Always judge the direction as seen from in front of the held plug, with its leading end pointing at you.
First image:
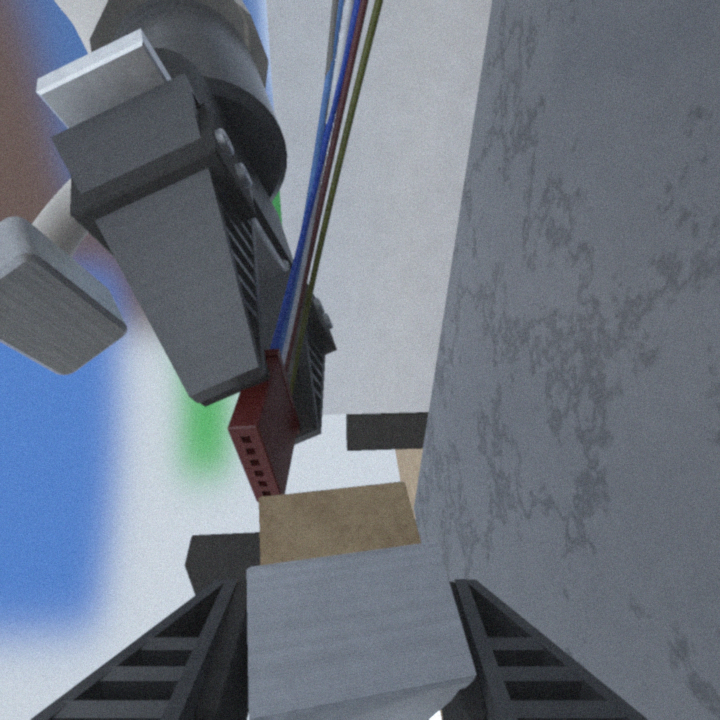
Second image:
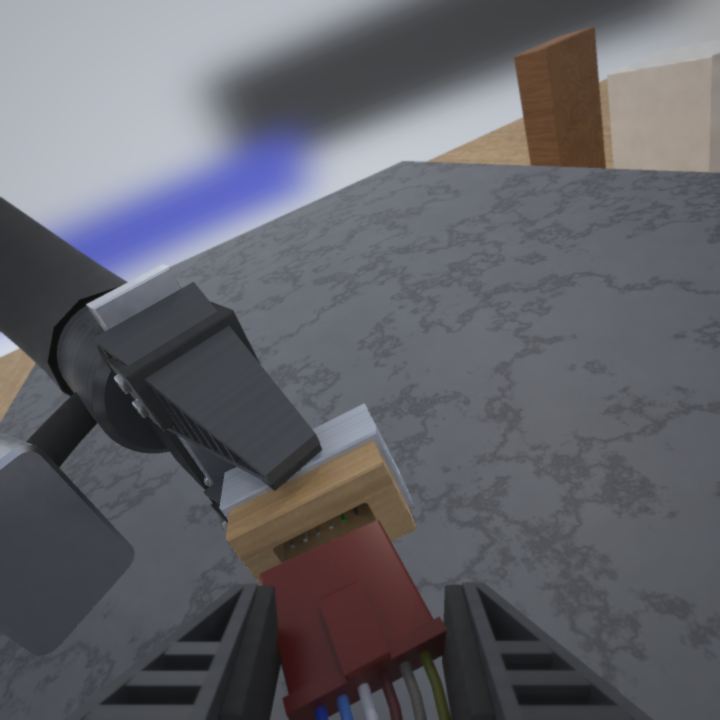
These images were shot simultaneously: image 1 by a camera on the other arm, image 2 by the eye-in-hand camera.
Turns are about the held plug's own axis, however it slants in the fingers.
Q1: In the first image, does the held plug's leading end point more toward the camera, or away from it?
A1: toward

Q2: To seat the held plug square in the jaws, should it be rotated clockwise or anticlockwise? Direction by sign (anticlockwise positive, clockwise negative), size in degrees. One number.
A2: +9
